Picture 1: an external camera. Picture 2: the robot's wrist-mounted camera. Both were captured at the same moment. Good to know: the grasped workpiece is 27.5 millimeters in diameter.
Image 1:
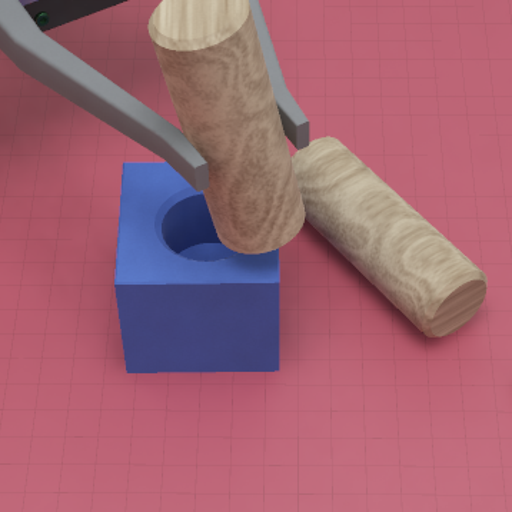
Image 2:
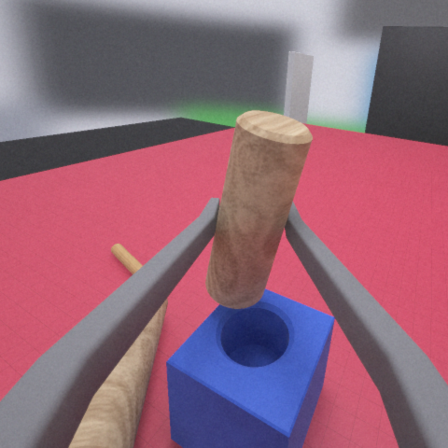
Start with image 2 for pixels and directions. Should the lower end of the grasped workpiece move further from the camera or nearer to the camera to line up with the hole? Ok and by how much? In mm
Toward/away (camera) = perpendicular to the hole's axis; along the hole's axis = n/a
16.9 mm nearer

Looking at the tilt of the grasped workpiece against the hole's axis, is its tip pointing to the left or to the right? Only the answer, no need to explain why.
Left

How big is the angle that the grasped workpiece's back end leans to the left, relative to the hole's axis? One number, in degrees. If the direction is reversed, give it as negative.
-9

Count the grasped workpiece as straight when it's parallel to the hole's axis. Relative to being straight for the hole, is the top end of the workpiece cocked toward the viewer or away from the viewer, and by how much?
Toward the viewer, 7°

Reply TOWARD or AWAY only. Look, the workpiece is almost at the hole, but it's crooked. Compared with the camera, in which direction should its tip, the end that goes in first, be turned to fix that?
TOWARD

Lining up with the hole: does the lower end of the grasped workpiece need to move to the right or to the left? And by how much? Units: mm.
10.0 mm right

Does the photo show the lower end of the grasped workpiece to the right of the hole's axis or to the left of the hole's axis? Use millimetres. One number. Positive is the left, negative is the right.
10.0
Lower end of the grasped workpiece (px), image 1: [262, 225]
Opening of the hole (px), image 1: [207, 222]
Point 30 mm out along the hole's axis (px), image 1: [203, 151]
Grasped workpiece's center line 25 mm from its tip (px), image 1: [243, 165]
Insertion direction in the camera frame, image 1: [0.02, 0.59, 0.81]
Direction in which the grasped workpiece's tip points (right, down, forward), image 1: [0.22, 0.60, 0.77]
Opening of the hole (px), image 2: [255, 330]
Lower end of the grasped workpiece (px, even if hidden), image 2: [235, 285]
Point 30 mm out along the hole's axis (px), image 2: [259, 271]
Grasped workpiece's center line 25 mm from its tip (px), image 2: [245, 244]
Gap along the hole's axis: 8.6 mm
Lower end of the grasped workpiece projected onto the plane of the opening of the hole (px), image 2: [234, 300]
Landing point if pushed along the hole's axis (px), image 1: [262, 244]
